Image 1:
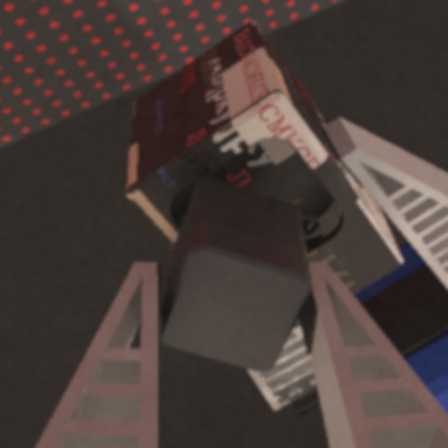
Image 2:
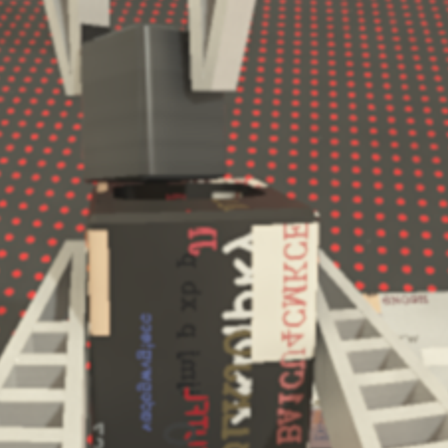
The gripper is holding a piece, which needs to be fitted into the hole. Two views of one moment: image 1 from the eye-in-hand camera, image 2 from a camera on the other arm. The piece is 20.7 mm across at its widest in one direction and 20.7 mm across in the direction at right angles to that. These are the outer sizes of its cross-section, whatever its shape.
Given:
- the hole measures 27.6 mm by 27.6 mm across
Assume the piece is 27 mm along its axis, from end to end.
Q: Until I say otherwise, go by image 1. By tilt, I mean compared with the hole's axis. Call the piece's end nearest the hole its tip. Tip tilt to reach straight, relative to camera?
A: 7° toward the camera.

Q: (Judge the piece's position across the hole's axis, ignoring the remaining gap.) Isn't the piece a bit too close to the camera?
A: No

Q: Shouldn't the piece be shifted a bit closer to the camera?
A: Yes

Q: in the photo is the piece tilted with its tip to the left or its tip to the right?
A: right

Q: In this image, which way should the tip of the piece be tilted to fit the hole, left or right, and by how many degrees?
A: Left, 4 degrees

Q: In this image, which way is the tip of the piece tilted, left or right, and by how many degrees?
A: Right, 4 degrees

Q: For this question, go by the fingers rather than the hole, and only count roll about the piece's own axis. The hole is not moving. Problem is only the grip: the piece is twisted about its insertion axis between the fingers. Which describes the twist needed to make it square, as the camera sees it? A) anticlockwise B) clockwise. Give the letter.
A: A

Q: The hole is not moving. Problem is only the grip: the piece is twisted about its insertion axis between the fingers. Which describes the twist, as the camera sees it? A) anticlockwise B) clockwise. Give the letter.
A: B

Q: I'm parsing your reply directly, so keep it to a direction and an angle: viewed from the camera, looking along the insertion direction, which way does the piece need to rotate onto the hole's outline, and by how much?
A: clockwise 36°

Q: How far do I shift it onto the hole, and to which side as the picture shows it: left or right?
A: 5.3 mm to the right
